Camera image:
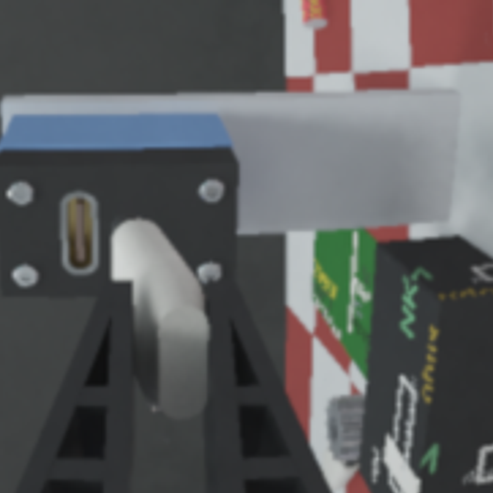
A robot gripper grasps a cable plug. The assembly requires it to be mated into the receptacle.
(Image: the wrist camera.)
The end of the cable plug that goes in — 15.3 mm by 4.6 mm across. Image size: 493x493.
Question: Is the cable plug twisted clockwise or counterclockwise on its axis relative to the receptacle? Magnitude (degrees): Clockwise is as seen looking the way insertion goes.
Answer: 0°

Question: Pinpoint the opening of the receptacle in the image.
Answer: [79, 234]

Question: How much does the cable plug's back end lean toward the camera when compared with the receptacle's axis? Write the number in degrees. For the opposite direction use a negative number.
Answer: 7

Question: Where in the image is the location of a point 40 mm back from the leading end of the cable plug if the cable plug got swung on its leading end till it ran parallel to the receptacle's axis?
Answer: [134, 398]

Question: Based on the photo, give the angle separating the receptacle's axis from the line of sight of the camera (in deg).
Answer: 23°

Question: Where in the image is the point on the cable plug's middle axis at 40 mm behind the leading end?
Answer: [182, 361]

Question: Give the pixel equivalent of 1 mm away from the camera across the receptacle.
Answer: 4.6

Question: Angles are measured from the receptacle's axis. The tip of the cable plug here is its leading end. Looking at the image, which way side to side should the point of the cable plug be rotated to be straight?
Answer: Right

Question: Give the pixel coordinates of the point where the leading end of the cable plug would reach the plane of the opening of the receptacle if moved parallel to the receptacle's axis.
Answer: [123, 194]

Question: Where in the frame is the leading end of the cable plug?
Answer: [126, 259]

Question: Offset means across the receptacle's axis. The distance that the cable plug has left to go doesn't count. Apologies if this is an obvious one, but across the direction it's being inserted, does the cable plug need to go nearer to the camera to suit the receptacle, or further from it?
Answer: further

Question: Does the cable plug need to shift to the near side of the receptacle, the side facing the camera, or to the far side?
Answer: far

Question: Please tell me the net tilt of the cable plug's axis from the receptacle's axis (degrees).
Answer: 10°
